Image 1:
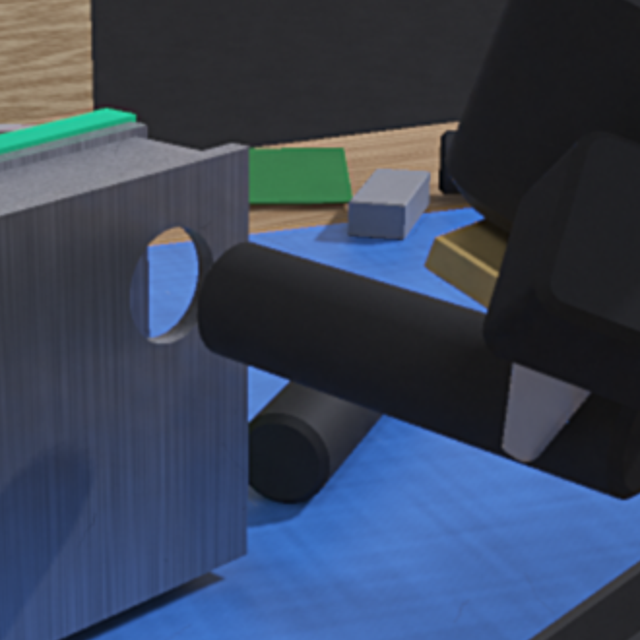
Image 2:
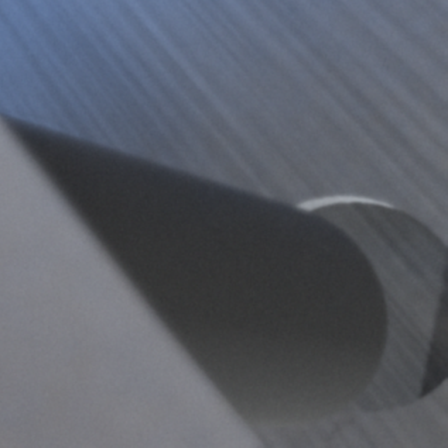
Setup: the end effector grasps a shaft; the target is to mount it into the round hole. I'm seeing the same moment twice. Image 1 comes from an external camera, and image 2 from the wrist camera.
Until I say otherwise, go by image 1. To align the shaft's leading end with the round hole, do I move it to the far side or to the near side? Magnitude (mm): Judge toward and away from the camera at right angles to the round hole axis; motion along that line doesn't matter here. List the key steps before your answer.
Image 1: tip at (228, 296), round hole at (172, 285)
Image 2: tip at (274, 312), round hole at (345, 301)
Let g be the gap along the axis, d the offset away from image 1's camera, and s the offset downward in image 1
s ≈ -1.2 mm
In image 1 it looks 11.5 mm out along the axis: 0.74 g + 0.68 d = 11.5
In image 2 it looks 6.6 mm out along the axis: 0.26 g + 0.9 d + 0.34 s = 6.6
Solving: g = 11.4 mm, d = 4.5 mm
=> near side, 4.5 mm

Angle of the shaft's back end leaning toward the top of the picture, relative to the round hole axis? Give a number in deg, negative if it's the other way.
-1

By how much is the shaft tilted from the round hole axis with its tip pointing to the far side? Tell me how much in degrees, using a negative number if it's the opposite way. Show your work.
Tip at (228, 296)
50 mm back along its center line: (434, 364)
If it were straight, that would be at (426, 354)
The difference has a component of 11.9 px to the far side
At about 3.15 px/mm, that's 11.9 / 3.15 = 3.8 mm
Its back end leans asin(3.8 / 50) = 4° that way, so its tip points to the near side
=> -4
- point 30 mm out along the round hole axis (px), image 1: (281, 318)
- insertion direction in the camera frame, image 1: [-0.63, -0.25, 0.74]
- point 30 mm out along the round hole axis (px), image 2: (251, 283)
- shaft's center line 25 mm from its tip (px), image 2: (161, 295)
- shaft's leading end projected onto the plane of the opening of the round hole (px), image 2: (308, 317)
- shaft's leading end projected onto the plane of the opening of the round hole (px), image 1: (188, 284)

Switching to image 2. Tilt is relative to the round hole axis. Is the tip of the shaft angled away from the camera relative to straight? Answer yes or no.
no

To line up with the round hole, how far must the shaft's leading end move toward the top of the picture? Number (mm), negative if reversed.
2.5

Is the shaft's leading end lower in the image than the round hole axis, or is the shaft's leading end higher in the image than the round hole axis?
lower
